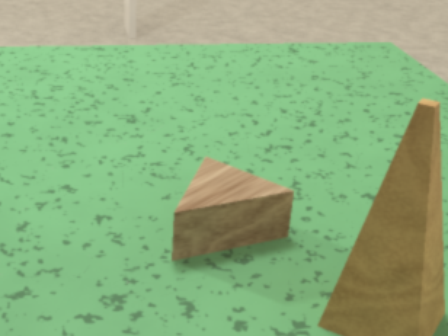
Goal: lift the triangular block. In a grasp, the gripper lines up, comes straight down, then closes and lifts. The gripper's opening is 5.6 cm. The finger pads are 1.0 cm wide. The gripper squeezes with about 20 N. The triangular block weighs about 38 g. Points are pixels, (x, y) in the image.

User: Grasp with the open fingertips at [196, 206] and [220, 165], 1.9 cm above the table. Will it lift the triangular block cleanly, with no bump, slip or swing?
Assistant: No
